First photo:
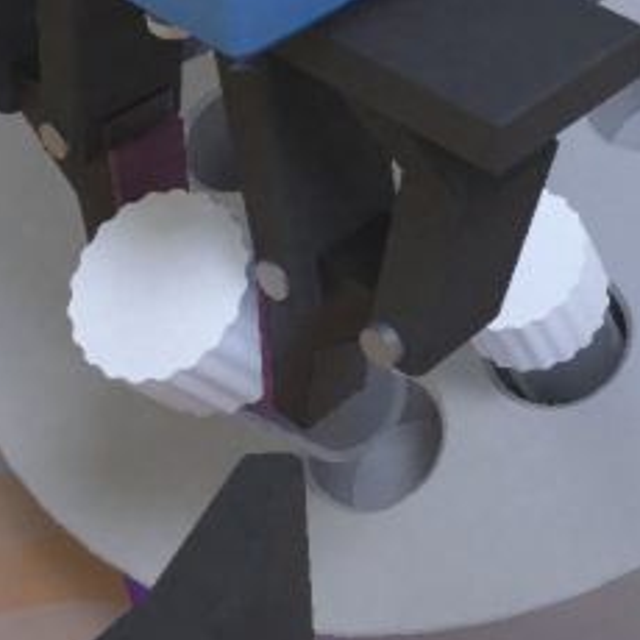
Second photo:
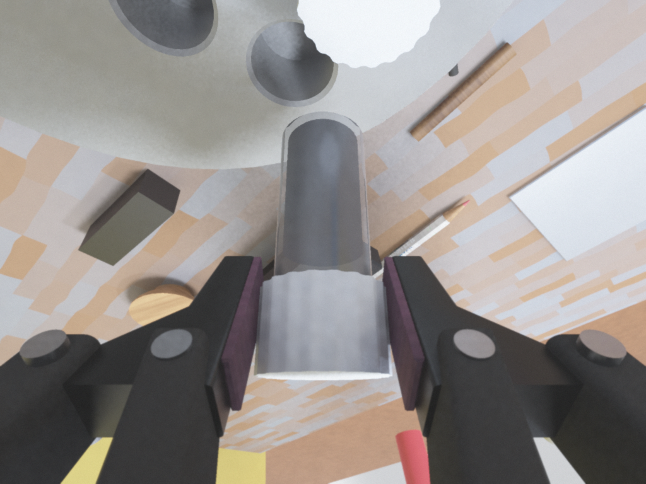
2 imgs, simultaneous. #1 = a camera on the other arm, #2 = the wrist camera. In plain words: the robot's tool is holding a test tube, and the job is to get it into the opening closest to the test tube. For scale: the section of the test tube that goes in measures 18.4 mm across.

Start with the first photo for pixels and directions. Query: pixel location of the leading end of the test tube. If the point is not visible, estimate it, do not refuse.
x=348, y=398
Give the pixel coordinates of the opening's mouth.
x=371, y=436
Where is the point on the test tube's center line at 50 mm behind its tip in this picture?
x=160, y=285
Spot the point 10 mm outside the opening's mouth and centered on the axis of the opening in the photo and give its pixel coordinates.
x=349, y=413
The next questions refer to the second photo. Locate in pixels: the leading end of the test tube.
x=322, y=138
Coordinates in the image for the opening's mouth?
x=292, y=67
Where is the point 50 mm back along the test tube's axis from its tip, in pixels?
x=323, y=372
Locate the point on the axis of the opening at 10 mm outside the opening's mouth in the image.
x=290, y=90
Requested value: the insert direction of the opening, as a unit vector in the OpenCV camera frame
[0.00, -0.85, 0.53]
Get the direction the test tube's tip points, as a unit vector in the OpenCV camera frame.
[0.00, -0.91, 0.41]
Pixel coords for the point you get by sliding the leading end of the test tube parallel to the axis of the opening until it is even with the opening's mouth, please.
x=322, y=68
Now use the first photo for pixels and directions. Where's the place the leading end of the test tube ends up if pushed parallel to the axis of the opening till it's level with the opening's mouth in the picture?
x=409, y=464
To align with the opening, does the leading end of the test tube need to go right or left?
Left
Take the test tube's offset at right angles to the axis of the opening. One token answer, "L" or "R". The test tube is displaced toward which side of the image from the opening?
R
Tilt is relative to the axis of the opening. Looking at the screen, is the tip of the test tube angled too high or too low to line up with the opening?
Too high
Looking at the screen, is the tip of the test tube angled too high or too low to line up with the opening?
Too high
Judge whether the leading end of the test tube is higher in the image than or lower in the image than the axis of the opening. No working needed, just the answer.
Lower
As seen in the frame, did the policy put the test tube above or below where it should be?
Below
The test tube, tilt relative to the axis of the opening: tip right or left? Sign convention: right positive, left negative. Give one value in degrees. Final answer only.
+5
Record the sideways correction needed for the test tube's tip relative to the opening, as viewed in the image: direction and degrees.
Left, 5°
